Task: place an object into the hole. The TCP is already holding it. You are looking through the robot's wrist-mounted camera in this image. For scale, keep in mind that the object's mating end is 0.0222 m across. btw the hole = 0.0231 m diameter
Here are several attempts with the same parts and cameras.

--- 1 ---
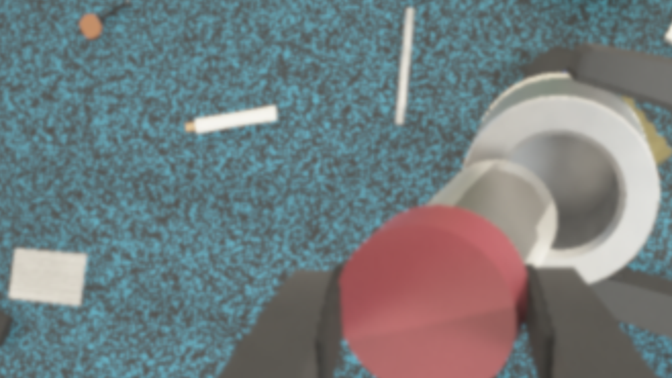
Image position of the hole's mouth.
(559, 195)

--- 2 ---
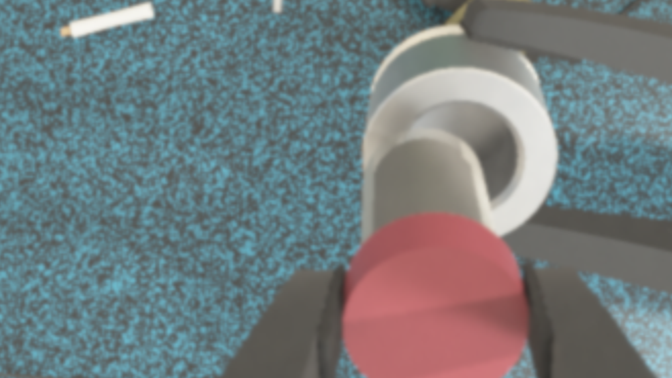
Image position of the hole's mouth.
(459, 161)

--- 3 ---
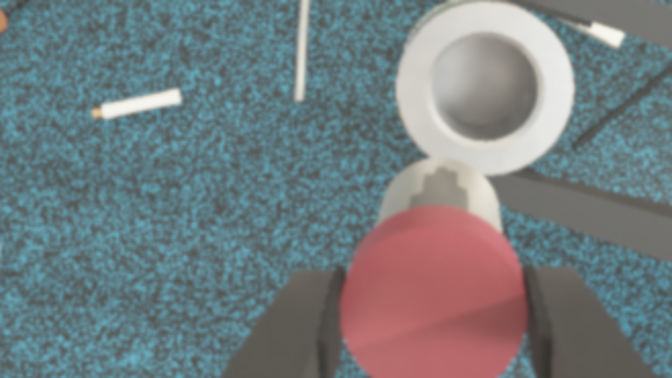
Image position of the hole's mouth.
(485, 90)

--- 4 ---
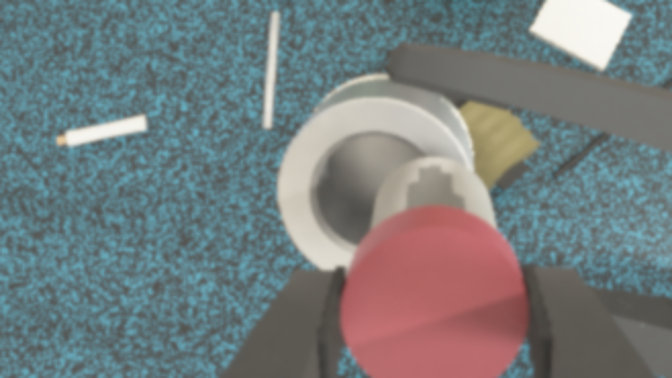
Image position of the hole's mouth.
(374, 195)

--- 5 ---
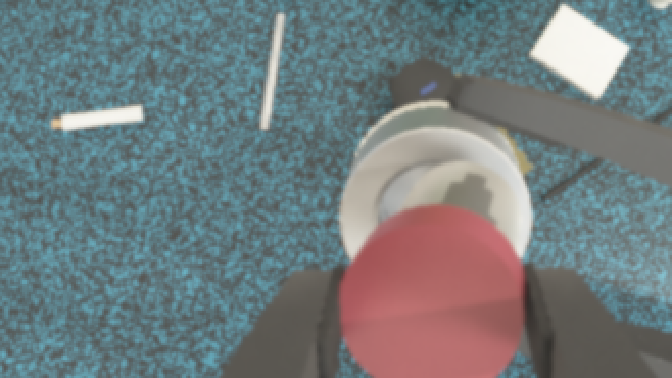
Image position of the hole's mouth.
(435, 222)

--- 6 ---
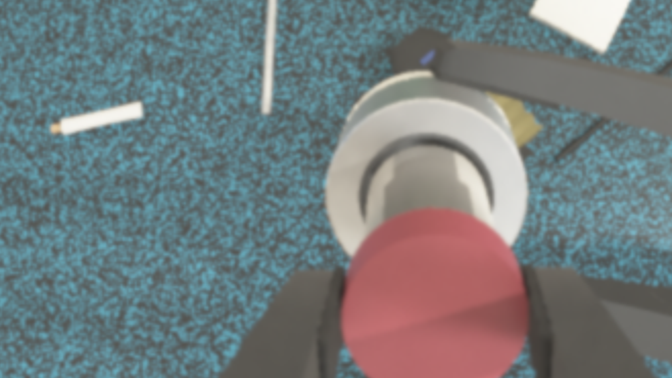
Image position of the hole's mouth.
(426, 198)

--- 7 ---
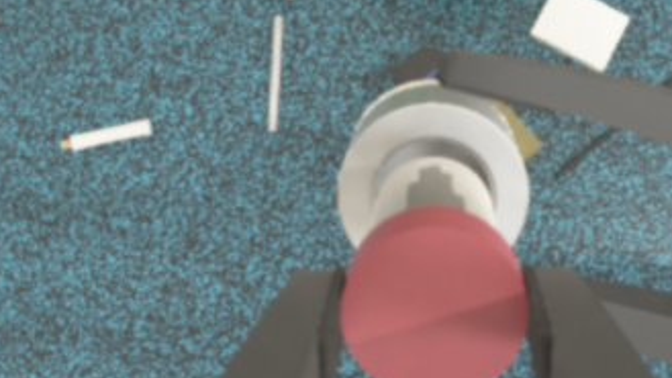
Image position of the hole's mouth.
(433, 198)

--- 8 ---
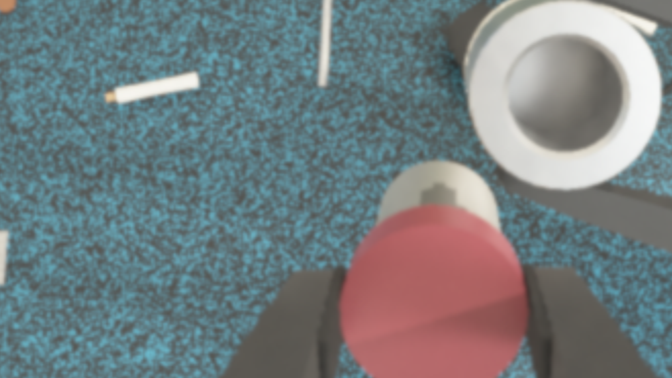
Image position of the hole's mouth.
(567, 97)
